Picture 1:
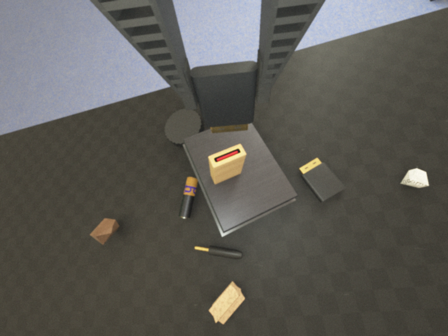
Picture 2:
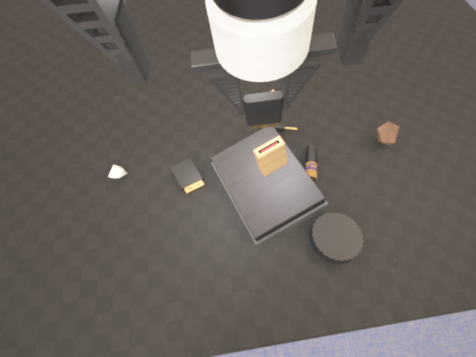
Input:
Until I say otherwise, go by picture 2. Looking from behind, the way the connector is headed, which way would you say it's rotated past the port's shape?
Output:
Clockwise.
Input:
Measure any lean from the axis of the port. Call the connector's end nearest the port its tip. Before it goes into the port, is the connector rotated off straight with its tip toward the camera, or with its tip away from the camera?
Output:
It's rotated with its tip away from the camera.
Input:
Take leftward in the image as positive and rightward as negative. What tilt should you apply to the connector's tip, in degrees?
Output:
-6°
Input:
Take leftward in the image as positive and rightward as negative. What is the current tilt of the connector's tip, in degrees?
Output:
6°
